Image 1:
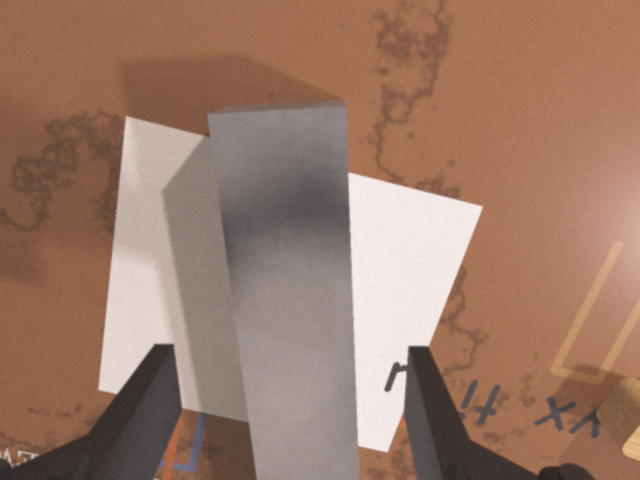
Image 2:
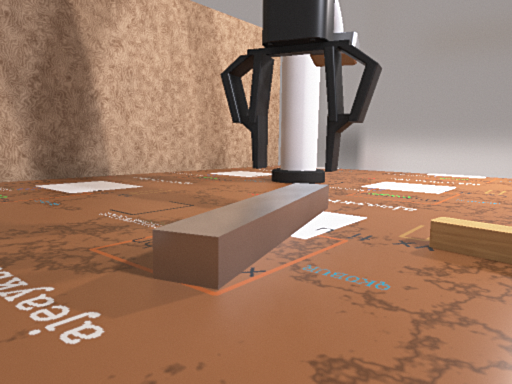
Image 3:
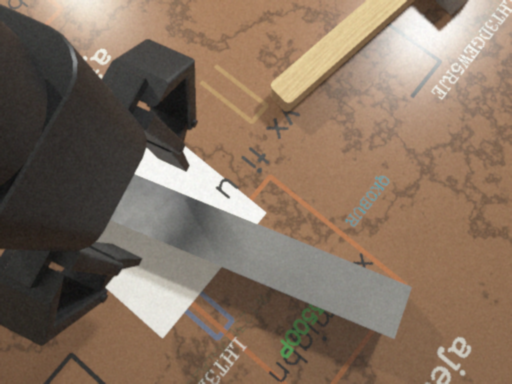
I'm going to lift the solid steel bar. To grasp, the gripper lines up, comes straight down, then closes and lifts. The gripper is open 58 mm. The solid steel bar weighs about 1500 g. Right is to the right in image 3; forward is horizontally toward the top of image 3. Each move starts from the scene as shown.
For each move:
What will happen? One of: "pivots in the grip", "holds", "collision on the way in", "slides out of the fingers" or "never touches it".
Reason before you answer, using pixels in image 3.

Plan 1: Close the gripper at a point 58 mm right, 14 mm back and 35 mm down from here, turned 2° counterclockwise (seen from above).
Open fingertips: [229, 273] and [261, 195]
Their height above the table: 7 mm
Way in: clear.
The fingers overlap it by 16 mm from their tips.
Width at the pads: 33 mm
Once gripped, the pads press on it head-on.
Weight: about 1500 g
Center of mass: [232, 242], 6 mm horizontally from the middle of where it's gripped
The pads can hold that.
Answer: holds

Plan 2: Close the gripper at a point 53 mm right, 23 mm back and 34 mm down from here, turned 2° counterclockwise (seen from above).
Open fingertips: [222, 287] and [256, 209]
Their height above the table: 7 mm
Way in: clear.
The fingers overlap it by 16 mm from their tips.
Width at the pads: 33 mm
Once gripped, the pads press on it head-on.
Weight: about 1500 g
Center of mass: [232, 242], 6 mm horizontally from the middle of where it's gripped
The pads can hold that.
Answer: holds

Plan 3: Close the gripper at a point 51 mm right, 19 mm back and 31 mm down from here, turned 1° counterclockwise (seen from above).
Open fingertips: [217, 281] and [253, 202]
Their height above the table: 11 mm
Way in: clear.
The fingers overlap it by 13 mm from their tips.
Width at the pads: 34 mm
Once gripped, the pads press on it head-on.
Weight: about 1500 g
Center of mass: [232, 242], 2 mm horizontally from the middle of where it's gripped
The pads can hold that.
Answer: holds
